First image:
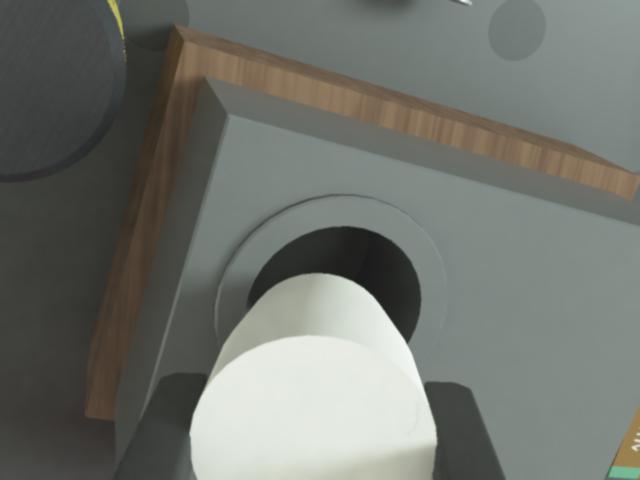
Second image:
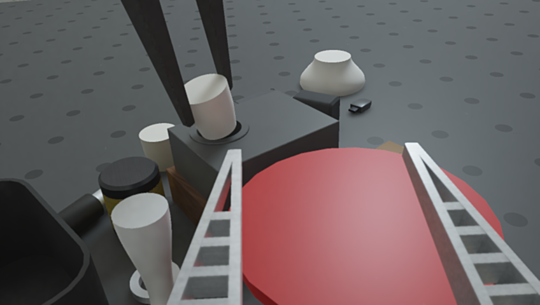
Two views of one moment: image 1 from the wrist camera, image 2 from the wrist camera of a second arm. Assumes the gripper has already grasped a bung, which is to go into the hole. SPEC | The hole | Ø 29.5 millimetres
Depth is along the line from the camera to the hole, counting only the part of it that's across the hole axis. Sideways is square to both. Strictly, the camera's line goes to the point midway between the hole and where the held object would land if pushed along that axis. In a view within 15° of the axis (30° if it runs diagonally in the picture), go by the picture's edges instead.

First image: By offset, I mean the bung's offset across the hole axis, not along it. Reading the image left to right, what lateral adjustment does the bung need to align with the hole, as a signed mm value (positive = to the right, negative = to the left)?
+4.8 mm

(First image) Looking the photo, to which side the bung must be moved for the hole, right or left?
Right

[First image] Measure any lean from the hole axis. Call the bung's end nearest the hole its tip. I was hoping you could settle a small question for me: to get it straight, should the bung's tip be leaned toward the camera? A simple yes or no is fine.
Yes

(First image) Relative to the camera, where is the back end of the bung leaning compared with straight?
Toward the camera

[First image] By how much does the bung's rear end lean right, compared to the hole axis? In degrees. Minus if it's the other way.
-12

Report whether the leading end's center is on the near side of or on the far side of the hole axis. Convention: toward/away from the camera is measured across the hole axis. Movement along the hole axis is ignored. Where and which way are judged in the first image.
far side

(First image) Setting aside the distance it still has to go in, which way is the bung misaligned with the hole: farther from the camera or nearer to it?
Farther

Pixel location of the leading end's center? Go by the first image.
[317, 341]

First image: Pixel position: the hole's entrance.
[335, 311]

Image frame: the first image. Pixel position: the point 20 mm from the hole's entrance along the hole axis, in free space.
[371, 373]

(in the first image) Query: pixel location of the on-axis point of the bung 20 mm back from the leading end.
[314, 405]

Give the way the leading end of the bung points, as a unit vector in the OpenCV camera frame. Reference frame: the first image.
[0.02, -0.31, 0.95]

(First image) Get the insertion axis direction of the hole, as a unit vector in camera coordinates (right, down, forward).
[-0.23, -0.35, 0.91]

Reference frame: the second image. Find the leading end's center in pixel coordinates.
[218, 127]

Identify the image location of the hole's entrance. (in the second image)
[219, 128]

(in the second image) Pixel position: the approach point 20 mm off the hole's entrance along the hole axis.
[215, 100]

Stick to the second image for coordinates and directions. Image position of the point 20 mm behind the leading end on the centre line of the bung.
[208, 102]

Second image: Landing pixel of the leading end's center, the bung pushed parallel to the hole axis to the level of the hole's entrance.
[219, 131]

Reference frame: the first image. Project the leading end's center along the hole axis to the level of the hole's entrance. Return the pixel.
[313, 333]
